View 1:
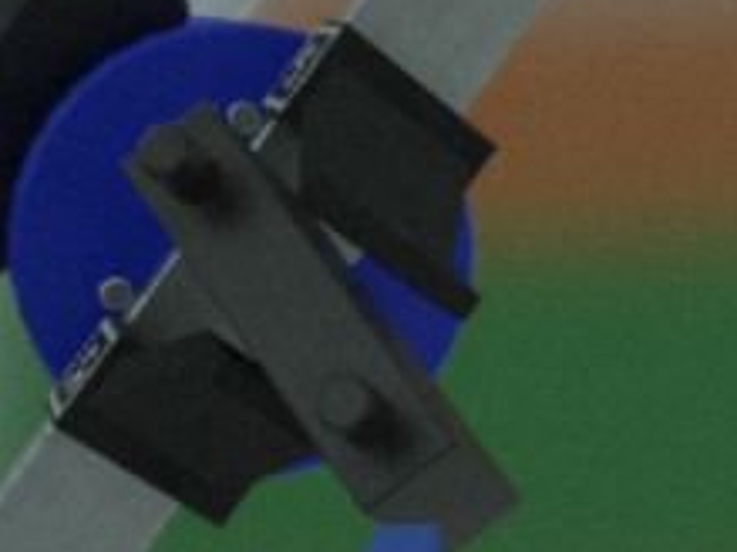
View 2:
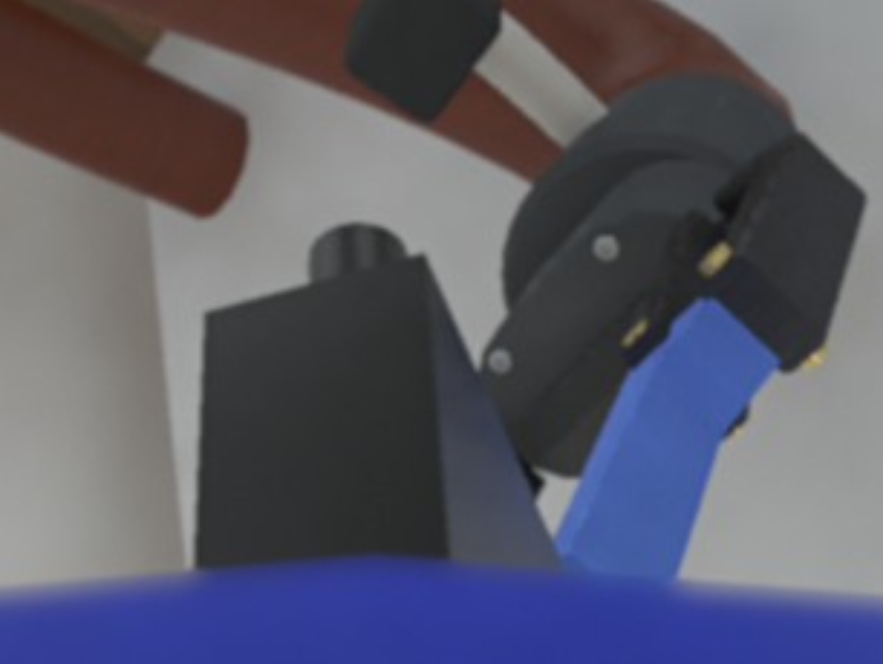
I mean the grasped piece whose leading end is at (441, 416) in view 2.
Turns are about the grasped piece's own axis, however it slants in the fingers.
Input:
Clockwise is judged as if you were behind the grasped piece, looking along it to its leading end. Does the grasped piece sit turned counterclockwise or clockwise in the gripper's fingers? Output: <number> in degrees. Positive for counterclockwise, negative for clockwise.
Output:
17
